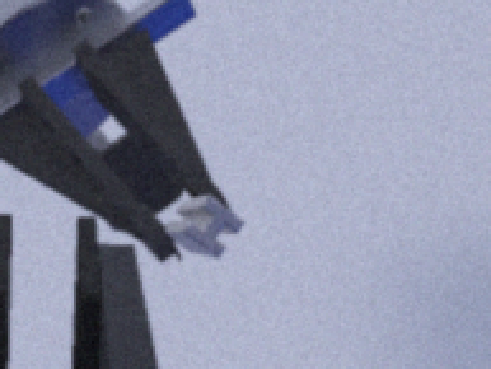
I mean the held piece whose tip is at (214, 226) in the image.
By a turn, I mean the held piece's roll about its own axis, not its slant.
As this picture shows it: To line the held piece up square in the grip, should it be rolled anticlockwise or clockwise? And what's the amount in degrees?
clockwise, 19°
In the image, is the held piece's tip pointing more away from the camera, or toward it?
toward
